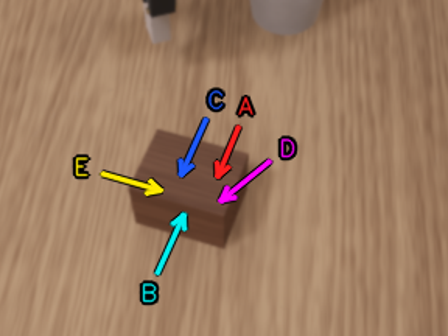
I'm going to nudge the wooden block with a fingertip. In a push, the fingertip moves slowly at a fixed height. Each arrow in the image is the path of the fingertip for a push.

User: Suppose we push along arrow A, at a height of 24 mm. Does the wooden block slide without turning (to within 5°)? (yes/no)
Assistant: no
